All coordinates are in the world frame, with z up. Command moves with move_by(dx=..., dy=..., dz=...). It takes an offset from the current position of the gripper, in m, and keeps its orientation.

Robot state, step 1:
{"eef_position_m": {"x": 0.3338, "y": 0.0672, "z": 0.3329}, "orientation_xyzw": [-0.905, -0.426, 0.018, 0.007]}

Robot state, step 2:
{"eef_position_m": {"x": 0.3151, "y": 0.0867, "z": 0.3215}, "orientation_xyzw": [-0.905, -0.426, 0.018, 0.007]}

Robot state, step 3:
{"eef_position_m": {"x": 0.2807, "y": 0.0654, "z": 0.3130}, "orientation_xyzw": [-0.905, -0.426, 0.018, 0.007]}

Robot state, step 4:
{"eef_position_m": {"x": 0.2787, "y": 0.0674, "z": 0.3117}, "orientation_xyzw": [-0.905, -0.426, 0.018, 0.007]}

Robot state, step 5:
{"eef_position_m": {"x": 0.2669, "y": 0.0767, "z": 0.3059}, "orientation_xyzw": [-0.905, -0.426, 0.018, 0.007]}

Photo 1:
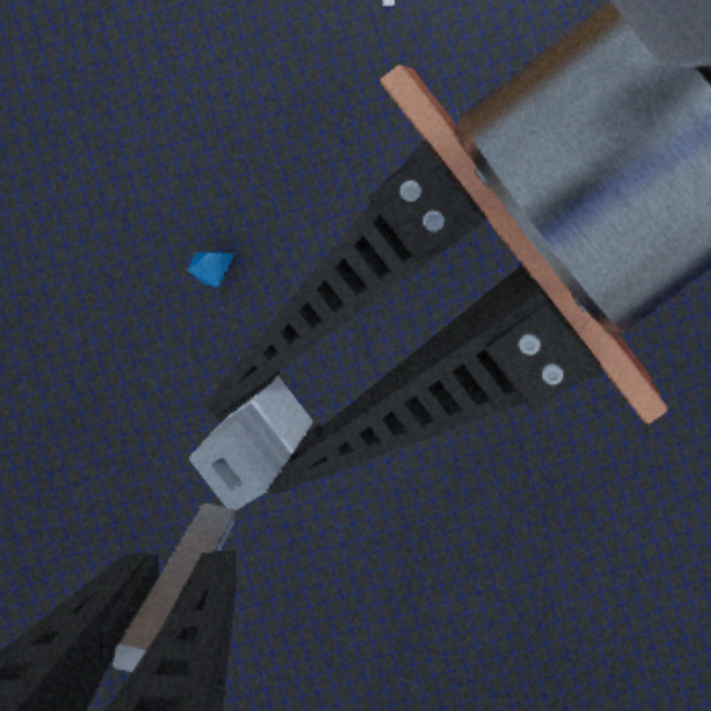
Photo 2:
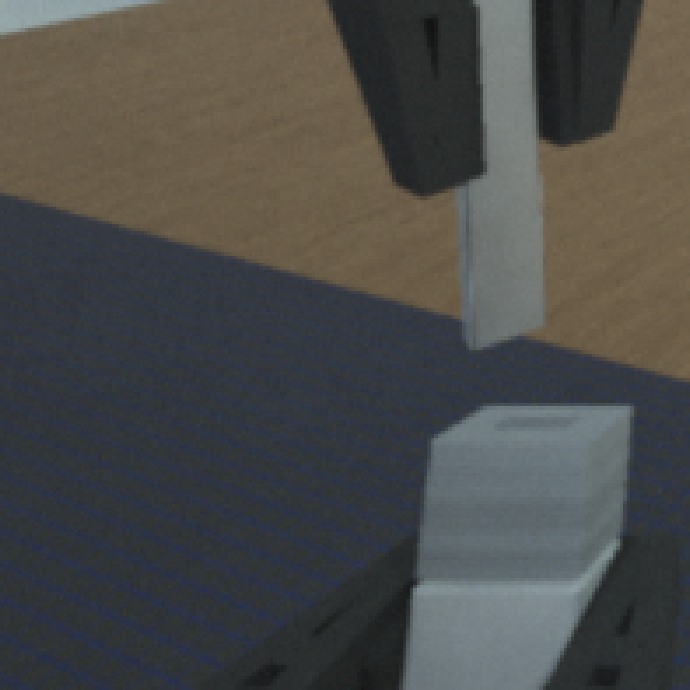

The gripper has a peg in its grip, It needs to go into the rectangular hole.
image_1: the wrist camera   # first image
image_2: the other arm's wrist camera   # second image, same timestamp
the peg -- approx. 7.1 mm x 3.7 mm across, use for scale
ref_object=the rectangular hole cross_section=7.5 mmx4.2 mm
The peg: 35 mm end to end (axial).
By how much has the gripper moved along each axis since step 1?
{"x": -0.0669, "y": 0.0095, "z": -0.0270}
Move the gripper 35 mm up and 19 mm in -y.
move_by(dx=0.0000, dy=-0.0190, dz=0.0350)
